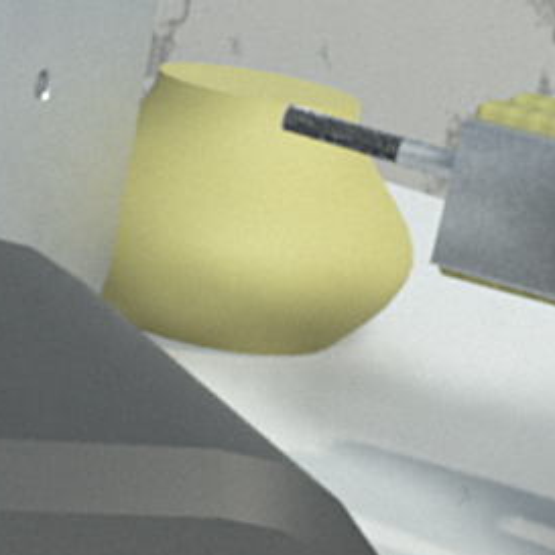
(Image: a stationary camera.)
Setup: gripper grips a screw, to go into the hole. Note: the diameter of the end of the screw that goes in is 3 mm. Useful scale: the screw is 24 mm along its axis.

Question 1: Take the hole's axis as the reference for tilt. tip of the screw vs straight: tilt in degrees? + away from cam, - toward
-3°

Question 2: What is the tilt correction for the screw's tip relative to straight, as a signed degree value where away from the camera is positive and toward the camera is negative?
+3°

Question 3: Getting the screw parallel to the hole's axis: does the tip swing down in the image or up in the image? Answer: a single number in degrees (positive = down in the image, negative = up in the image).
3

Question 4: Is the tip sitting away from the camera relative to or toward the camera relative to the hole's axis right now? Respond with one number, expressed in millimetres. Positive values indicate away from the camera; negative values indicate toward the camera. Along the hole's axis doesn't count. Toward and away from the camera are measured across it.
-1
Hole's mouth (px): (43, 85)
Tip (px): (286, 116)
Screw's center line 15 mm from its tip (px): (422, 157)
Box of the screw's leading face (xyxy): [279, 102, 292, 130]
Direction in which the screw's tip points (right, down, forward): [-0.86, -0.34, 0.38]
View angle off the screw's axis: 72°
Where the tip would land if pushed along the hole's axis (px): (47, 58)
